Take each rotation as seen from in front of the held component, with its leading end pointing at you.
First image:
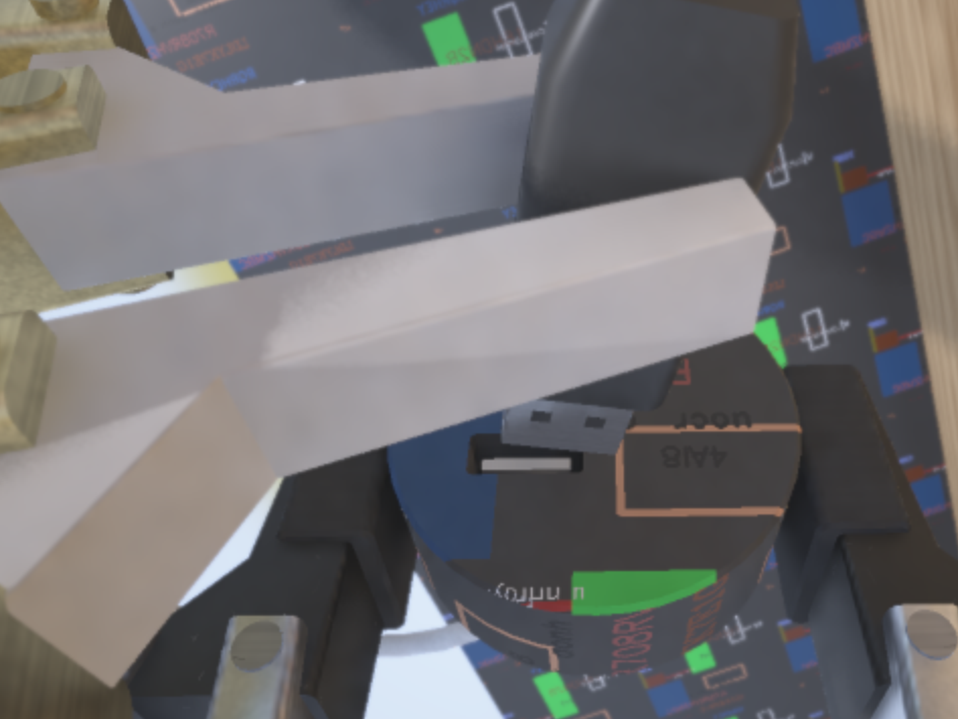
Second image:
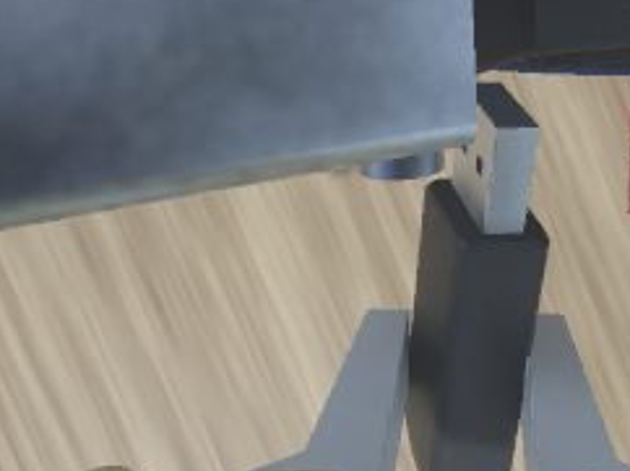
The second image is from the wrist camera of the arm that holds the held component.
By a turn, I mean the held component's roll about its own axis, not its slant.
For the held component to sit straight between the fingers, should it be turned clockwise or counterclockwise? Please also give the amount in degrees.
Clockwise, 17 degrees

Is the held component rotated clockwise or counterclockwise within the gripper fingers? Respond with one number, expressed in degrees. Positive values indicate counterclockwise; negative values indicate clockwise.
+17
